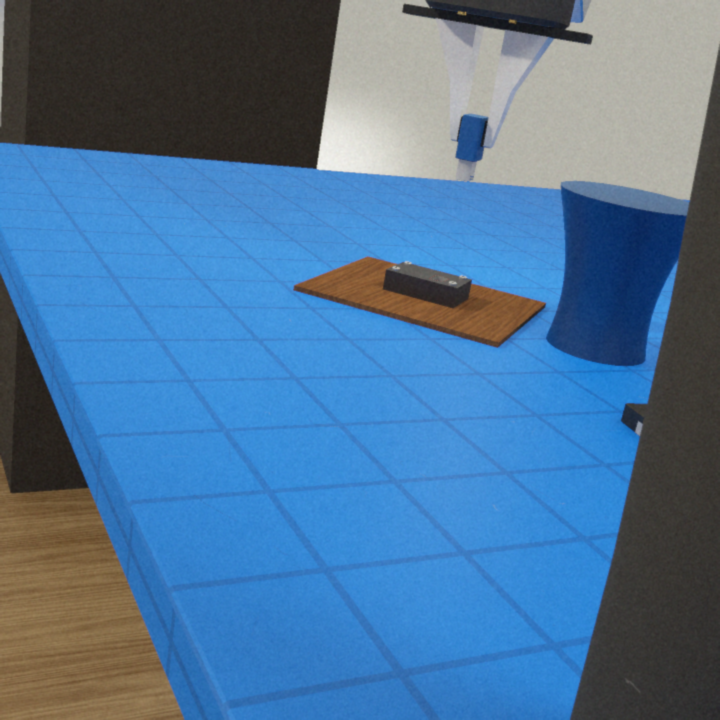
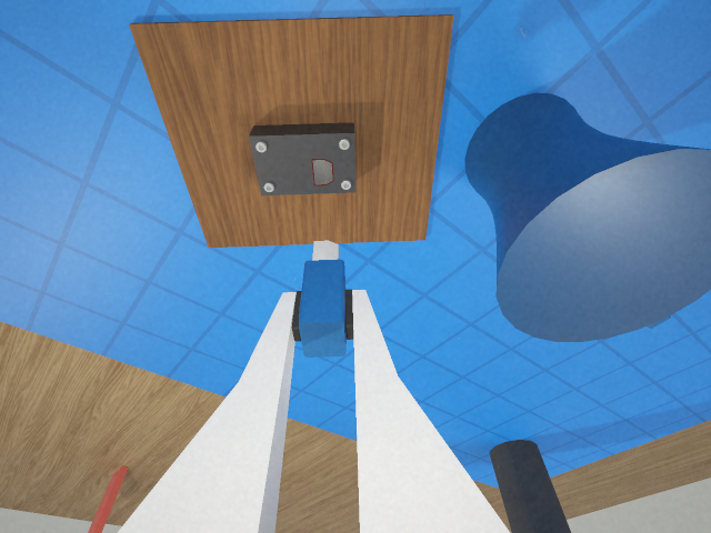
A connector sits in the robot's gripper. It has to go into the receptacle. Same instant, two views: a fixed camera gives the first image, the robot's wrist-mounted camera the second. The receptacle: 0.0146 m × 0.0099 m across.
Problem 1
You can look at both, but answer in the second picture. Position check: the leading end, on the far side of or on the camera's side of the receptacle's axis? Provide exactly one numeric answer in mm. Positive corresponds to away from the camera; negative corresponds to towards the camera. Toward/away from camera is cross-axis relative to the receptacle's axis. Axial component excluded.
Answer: -0.8
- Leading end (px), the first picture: [464, 179]
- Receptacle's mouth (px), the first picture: [439, 278]
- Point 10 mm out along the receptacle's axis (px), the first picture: [442, 264]
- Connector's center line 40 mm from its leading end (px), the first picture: [475, 120]
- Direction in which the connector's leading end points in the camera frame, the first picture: [-0.15, 0.93, 0.35]
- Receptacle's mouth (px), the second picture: [323, 172]
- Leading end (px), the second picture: [327, 253]
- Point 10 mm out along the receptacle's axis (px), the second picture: [322, 181]
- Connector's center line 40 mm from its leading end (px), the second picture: [323, 333]
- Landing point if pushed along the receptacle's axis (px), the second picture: [330, 171]
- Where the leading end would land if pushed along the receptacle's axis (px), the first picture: [445, 279]

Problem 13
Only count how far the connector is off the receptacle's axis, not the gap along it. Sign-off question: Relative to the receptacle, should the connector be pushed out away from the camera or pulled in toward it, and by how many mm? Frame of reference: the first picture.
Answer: Out away from the camera, 1.0 mm

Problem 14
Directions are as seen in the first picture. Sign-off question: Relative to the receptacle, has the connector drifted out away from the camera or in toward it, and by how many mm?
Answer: In toward the camera, 1.0 mm
